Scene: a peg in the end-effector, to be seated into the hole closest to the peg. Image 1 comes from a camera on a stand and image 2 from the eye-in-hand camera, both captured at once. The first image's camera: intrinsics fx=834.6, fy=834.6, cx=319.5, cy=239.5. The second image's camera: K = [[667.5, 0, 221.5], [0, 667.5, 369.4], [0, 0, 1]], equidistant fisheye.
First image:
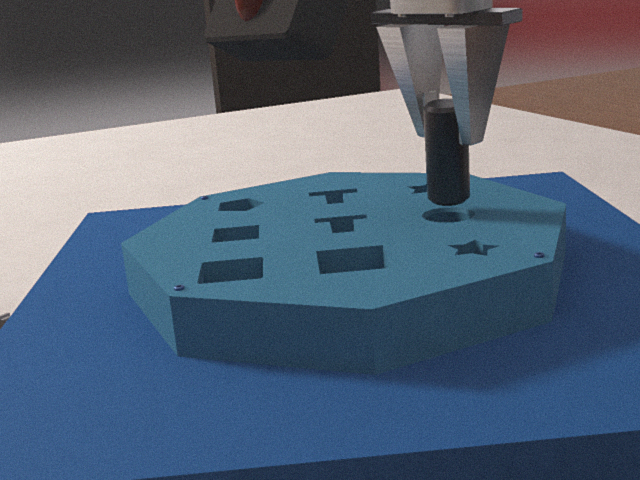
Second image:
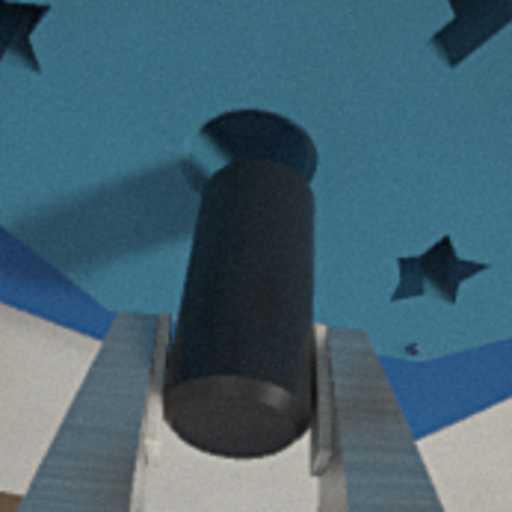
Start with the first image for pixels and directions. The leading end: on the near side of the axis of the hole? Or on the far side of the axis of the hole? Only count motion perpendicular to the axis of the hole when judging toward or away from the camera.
Far side
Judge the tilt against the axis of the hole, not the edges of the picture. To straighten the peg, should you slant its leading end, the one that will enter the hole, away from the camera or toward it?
toward
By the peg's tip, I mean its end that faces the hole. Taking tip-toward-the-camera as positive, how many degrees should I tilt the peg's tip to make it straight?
5 degrees
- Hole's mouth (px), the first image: (448, 214)
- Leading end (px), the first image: (448, 199)
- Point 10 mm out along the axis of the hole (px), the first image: (447, 196)
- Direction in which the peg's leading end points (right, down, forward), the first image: [0.09, 0.91, 0.40]
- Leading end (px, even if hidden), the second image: (258, 198)
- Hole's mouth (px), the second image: (248, 162)
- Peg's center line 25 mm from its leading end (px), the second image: (248, 291)
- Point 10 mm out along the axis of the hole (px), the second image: (247, 196)
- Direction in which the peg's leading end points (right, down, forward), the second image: [0.11, -0.81, 0.57]
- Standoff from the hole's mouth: 7.3 mm
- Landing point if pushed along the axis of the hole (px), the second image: (259, 174)
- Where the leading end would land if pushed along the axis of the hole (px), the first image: (449, 212)
